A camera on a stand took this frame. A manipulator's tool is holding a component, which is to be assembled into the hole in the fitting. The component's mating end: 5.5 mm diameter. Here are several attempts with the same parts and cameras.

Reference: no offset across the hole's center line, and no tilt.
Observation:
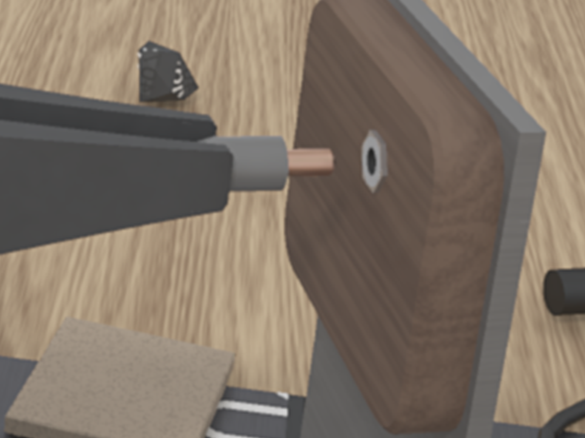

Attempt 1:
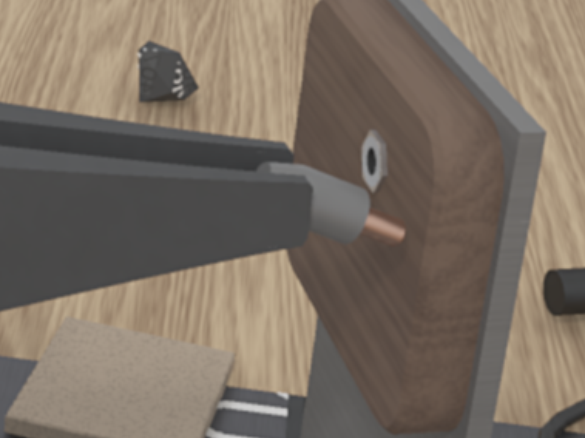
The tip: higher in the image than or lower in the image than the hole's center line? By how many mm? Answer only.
14.4 mm lower
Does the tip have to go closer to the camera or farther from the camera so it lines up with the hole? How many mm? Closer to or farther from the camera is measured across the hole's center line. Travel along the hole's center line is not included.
20.1 mm farther
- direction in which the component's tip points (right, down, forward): [0.87, 0.36, 0.34]
